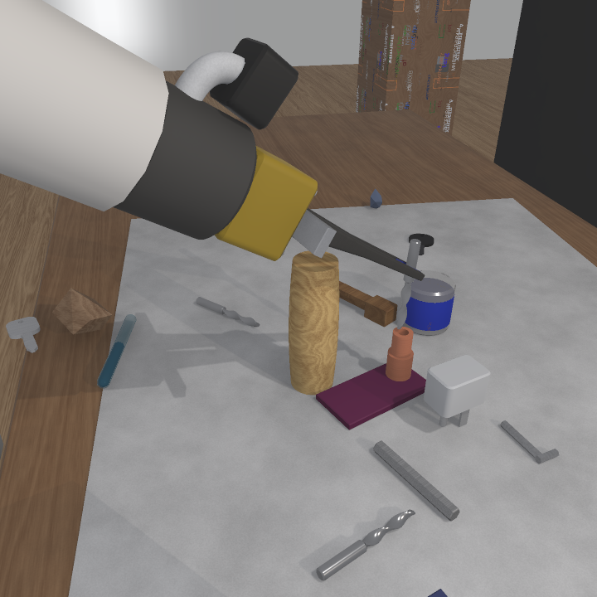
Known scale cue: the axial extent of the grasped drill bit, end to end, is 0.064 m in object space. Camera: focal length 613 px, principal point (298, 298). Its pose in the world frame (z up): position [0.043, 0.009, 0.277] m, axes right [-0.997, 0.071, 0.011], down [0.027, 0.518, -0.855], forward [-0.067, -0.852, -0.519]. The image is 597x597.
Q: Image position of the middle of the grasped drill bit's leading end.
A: (399, 327)
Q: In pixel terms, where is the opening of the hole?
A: (403, 332)
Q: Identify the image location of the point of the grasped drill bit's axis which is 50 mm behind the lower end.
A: (412, 260)
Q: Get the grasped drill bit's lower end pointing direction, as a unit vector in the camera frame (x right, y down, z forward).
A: [-0.08, 0.88, 0.47]
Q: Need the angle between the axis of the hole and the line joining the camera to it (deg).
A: 56 degrees
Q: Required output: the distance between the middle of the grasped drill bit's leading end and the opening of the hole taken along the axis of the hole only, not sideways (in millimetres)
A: 2.5 mm
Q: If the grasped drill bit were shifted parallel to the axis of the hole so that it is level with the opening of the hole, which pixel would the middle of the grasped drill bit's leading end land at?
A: (399, 330)
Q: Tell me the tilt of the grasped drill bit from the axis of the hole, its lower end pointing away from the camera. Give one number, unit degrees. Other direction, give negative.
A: -4
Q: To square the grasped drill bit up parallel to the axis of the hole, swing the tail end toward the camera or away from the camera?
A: Toward
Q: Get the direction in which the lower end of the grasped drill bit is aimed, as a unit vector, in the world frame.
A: [0.08, 0.05, -1.00]
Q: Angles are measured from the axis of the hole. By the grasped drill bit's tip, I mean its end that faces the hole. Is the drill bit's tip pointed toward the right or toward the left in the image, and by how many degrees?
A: Toward the left, 3°
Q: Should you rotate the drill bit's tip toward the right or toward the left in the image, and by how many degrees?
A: Toward the right, 3°
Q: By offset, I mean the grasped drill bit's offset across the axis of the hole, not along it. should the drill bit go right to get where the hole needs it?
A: yes
